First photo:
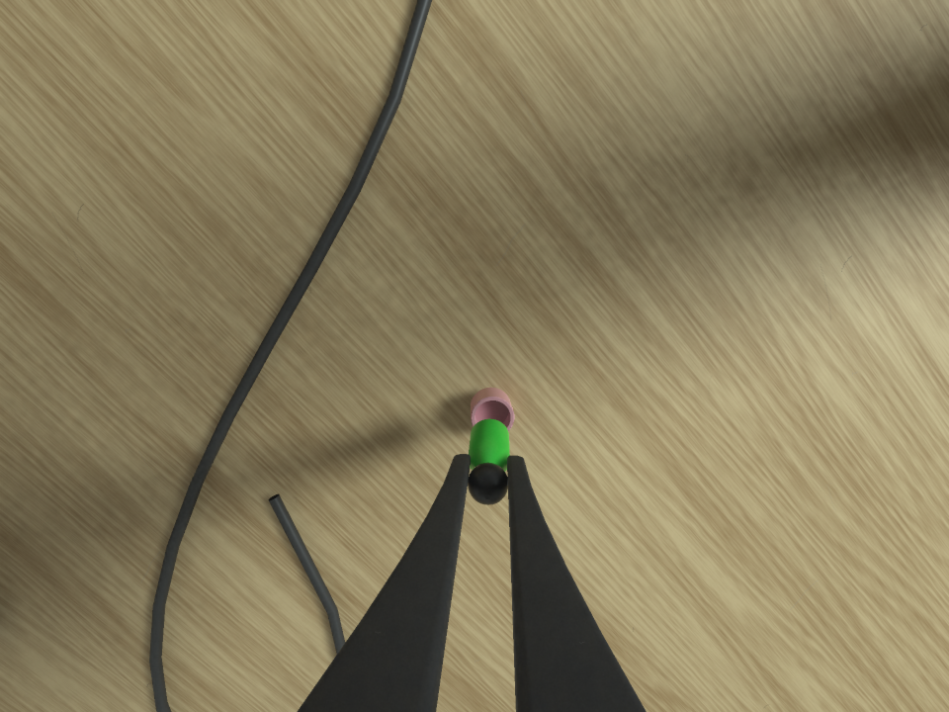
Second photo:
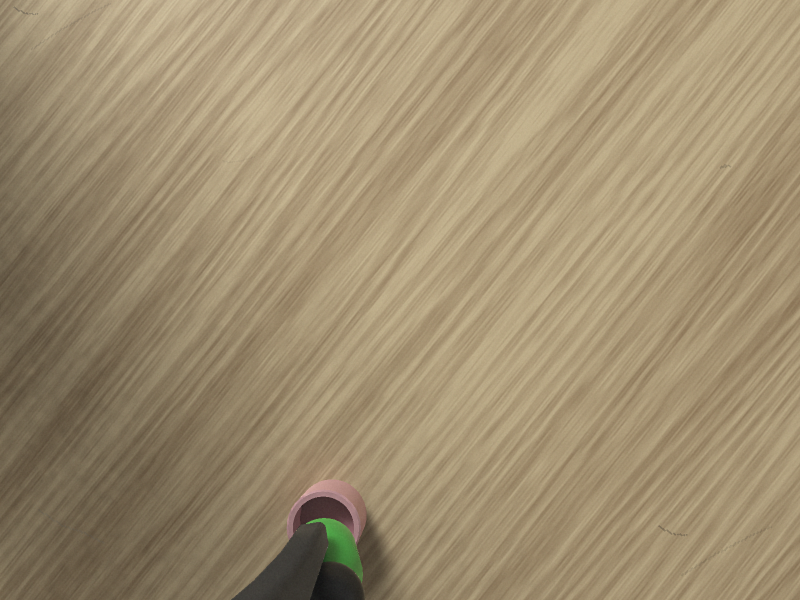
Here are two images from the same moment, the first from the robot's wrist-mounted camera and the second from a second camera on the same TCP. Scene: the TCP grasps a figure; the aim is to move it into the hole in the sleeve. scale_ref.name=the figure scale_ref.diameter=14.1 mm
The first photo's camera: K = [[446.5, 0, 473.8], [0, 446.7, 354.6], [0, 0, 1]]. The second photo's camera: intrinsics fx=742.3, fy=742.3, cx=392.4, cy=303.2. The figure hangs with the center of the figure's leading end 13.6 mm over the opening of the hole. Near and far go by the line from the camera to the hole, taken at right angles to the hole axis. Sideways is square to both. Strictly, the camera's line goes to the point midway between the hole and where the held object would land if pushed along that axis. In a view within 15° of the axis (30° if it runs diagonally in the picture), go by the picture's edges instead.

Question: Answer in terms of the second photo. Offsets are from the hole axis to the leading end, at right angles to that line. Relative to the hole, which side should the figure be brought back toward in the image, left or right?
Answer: Left

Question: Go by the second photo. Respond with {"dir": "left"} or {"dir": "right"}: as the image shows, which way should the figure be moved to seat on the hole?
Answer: {"dir": "left"}

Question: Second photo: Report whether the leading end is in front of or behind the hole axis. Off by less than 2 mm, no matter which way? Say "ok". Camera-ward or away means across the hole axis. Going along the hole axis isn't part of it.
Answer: ok
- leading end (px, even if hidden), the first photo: (489, 435)
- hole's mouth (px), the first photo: (492, 417)
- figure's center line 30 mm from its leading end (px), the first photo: (487, 488)
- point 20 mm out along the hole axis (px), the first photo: (496, 436)
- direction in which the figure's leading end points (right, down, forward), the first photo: [0.05, -0.37, 0.93]
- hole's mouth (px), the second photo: (323, 527)
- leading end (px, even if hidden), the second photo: (323, 550)
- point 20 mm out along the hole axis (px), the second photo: (308, 551)
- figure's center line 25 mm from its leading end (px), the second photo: (328, 593)
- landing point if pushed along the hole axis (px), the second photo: (332, 534)
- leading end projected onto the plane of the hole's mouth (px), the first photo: (487, 422)

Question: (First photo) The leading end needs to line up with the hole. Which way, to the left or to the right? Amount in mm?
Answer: right, 2.1 mm

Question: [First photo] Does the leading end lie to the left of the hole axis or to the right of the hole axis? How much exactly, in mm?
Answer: left, 2.1 mm
